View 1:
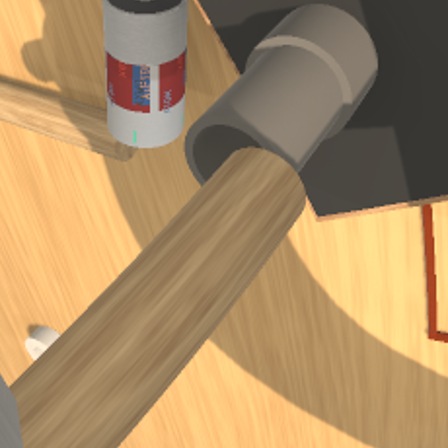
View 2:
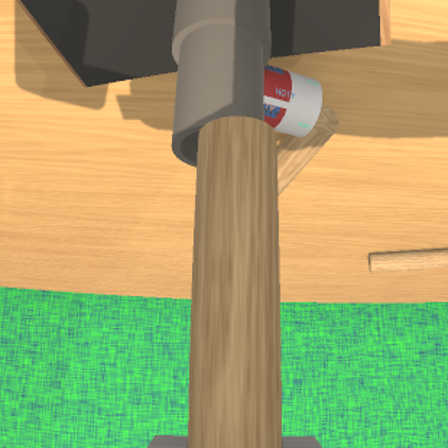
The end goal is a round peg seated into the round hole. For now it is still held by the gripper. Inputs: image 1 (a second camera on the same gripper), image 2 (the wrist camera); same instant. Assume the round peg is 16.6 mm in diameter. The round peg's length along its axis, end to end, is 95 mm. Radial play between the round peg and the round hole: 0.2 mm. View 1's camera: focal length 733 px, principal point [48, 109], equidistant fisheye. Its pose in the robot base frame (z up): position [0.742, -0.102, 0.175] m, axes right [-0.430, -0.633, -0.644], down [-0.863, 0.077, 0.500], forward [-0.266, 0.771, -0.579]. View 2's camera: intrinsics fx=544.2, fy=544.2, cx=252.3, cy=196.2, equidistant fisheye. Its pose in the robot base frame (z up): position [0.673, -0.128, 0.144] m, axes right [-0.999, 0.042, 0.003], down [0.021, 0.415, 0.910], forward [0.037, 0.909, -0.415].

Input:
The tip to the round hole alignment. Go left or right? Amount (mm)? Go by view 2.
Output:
Left, 4.2 mm
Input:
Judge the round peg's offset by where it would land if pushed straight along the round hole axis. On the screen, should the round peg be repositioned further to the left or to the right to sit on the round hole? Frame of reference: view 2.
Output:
It should be repositioned further to the left.
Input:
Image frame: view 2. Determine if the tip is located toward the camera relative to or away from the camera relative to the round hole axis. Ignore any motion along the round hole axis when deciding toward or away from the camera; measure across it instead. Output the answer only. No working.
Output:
Toward
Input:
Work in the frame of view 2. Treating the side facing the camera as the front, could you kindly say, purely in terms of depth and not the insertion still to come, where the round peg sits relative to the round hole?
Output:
In front of it
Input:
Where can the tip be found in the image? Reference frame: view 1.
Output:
[264, 186]
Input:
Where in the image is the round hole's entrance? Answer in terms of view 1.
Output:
[232, 165]
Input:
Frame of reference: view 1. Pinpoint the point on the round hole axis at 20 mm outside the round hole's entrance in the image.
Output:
[172, 232]
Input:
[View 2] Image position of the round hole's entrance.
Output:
[218, 149]
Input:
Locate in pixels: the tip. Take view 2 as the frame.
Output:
[237, 137]
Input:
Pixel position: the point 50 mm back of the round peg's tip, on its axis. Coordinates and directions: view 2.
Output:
[235, 379]
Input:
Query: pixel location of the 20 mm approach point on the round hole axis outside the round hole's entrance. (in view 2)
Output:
[215, 233]
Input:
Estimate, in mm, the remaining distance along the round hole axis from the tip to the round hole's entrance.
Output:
0.2 mm
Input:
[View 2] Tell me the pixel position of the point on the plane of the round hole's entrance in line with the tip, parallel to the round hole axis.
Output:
[237, 136]
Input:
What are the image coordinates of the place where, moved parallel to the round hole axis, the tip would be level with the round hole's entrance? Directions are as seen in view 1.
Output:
[264, 186]
